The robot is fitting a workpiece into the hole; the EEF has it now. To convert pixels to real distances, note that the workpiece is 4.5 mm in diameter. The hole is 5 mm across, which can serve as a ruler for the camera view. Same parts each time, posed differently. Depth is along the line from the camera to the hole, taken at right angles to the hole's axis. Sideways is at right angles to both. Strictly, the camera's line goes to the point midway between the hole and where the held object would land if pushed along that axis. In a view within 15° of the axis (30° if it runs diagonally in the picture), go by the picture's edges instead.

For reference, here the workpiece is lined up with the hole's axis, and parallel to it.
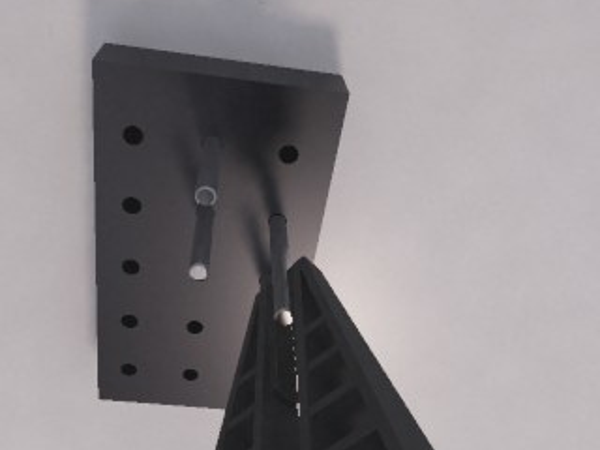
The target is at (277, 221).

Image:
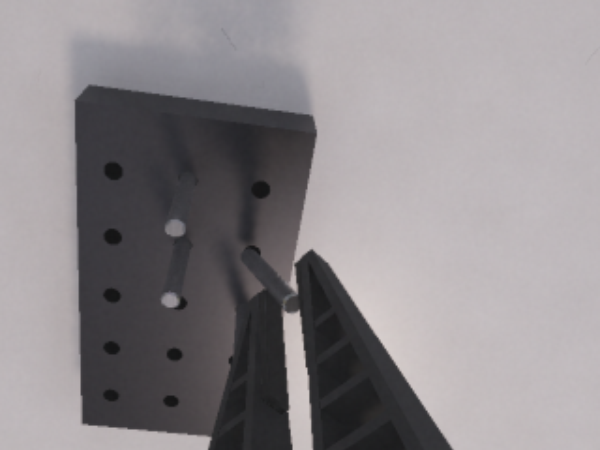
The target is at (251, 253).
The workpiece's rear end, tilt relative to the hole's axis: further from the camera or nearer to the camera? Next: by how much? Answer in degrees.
15.1 deg nearer
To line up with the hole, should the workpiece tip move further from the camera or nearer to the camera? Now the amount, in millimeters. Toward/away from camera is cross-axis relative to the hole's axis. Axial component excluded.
1 mm further
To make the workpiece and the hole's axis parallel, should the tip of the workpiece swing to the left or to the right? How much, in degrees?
13.8 deg right
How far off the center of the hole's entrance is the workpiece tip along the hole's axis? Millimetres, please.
4 mm

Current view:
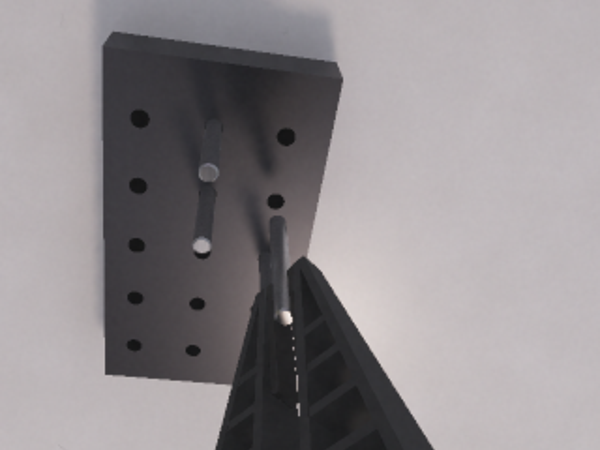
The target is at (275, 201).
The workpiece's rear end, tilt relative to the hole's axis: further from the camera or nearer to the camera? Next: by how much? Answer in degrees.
0.0 deg
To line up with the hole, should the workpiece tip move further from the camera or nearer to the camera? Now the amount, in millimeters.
0 mm
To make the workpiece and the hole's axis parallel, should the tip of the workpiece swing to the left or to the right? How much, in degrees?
0.0 deg
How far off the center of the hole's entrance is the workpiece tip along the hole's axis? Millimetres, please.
12 mm

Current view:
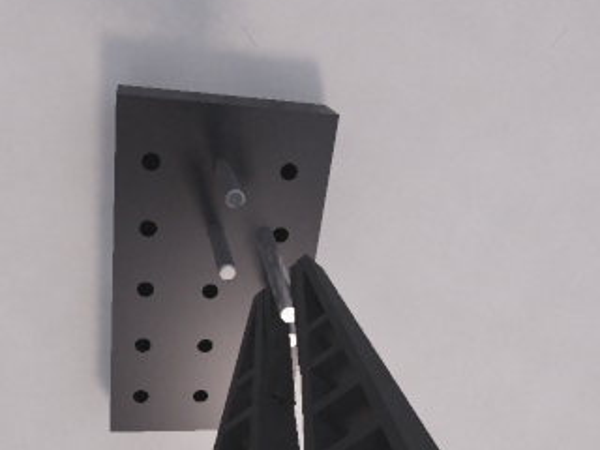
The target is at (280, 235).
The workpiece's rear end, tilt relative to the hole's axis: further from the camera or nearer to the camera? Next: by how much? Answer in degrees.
1.4 deg further
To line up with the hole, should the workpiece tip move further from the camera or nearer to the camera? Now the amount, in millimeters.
9 mm further
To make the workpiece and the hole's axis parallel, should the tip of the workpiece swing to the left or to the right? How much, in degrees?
3.3 deg left
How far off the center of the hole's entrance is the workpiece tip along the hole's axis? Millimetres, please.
14 mm

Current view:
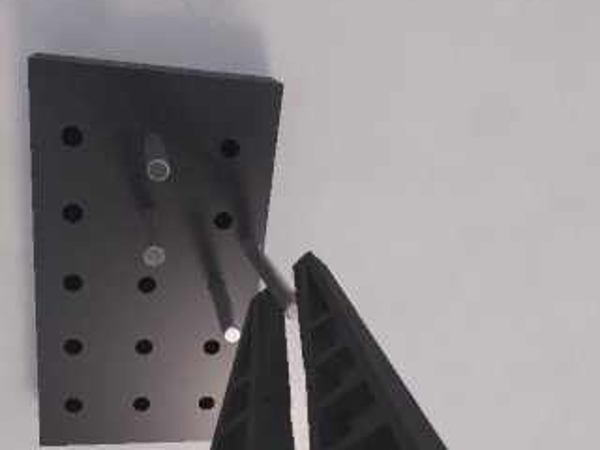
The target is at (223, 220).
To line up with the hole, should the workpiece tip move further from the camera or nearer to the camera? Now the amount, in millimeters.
9 mm nearer
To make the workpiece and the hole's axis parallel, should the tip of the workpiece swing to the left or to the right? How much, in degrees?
3.6 deg right
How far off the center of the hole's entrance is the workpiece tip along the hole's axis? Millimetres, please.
1 mm

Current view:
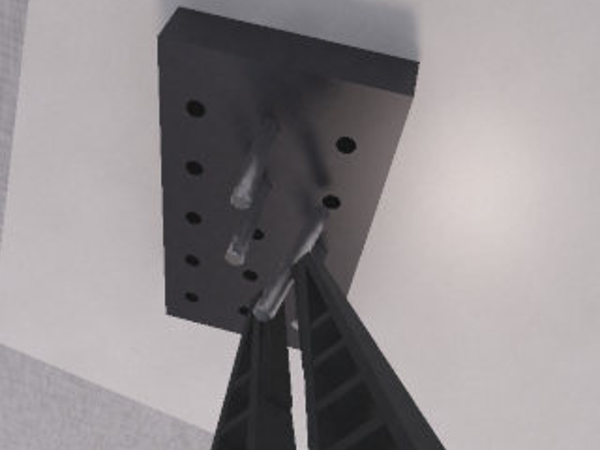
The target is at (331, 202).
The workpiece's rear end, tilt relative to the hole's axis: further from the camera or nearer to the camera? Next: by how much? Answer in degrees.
7.2 deg nearer
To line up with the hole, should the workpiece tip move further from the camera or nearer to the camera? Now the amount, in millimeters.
1 mm further
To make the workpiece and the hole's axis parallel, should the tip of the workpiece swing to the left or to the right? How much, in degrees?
8.9 deg left
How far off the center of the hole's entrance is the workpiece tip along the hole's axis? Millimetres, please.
6 mm

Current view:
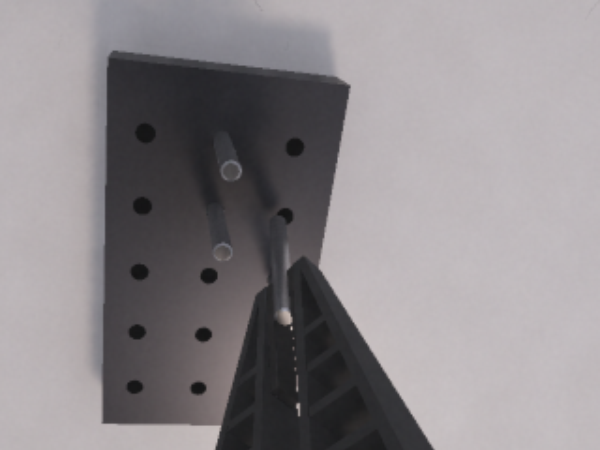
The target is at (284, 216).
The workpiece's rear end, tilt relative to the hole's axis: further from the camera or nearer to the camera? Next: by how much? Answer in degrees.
5.1 deg further
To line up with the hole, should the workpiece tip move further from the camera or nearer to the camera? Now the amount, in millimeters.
1 mm further
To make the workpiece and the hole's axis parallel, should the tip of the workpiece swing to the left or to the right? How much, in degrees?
9.0 deg left
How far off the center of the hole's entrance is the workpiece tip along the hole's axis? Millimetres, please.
5 mm
